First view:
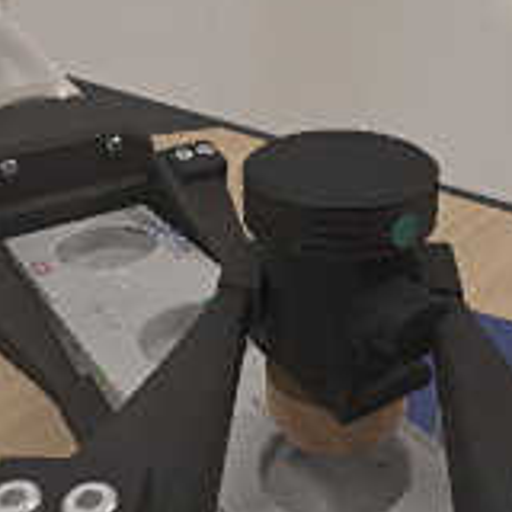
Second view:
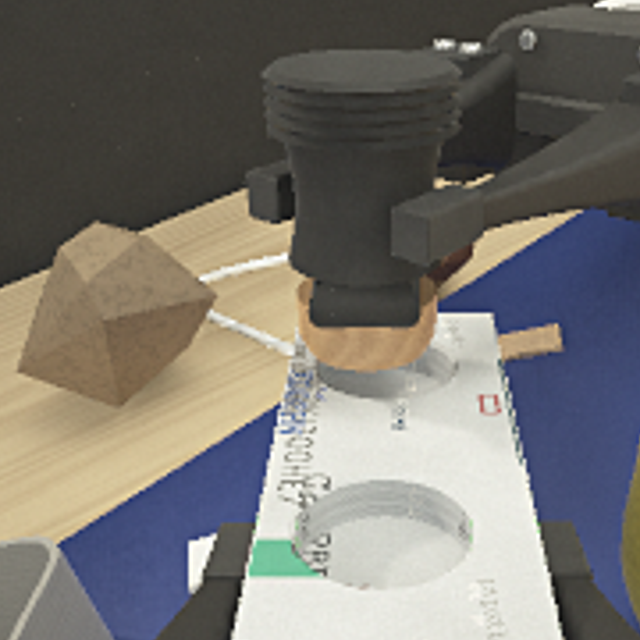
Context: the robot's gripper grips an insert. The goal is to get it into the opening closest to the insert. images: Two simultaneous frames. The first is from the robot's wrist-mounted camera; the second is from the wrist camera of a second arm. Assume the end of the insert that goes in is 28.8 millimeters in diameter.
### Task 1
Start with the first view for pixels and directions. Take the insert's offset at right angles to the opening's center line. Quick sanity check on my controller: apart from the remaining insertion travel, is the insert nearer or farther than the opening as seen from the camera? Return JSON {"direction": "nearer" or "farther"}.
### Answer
{"direction": "farther"}
